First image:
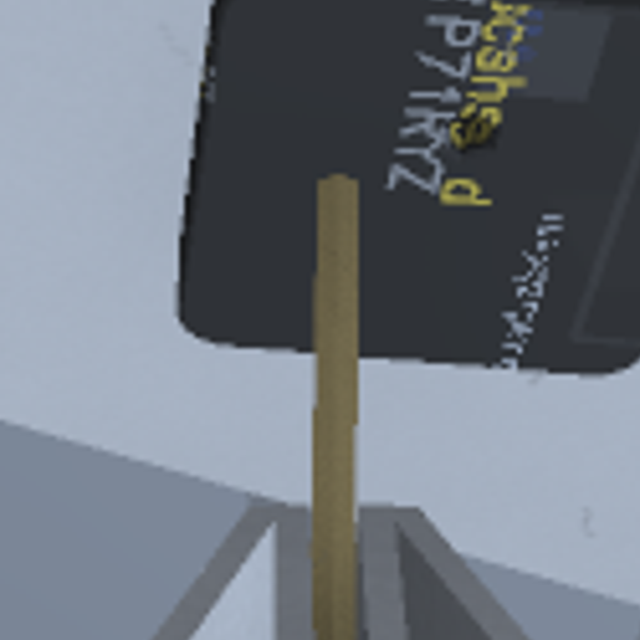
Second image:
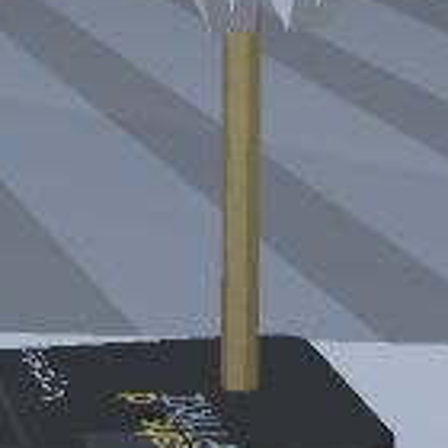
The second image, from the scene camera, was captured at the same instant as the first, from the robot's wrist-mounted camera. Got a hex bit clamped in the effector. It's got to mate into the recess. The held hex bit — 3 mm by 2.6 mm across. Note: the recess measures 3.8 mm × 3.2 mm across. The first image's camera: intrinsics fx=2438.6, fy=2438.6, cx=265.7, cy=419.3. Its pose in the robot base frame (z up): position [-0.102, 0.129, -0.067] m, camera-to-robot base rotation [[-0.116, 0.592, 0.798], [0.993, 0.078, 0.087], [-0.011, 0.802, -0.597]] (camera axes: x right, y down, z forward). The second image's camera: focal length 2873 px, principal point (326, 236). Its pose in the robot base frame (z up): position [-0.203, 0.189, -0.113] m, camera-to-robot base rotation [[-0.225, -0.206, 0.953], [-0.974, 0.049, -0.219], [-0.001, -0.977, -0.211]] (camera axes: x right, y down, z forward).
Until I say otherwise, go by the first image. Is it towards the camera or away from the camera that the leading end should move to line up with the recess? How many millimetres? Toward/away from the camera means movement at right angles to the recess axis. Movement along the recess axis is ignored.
4 mm towards

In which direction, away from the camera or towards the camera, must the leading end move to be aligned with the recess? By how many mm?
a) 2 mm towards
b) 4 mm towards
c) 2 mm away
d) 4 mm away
b

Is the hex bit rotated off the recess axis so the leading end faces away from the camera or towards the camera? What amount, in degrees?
0°

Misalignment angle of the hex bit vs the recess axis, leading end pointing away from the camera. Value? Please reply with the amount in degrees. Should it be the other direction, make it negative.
0

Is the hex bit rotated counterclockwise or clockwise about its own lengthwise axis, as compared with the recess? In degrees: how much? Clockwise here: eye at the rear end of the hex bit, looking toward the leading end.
Can't tell exactly from this view: probably between 20° clockwise and 17° counterclockwise. A closer look or another angle would help.
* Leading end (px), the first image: (338, 187)
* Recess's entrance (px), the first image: (466, 137)
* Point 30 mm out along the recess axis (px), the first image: (487, 532)
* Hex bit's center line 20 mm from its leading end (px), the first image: (334, 437)
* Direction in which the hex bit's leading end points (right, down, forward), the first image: [0.03, -0.80, 0.60]
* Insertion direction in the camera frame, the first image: [0.01, -0.80, 0.60]
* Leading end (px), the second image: (239, 388)
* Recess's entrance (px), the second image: (158, 414)
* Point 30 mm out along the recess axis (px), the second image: (153, 29)
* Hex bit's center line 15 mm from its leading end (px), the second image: (240, 203)
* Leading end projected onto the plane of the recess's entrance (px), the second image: (239, 390)
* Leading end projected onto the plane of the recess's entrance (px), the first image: (338, 185)
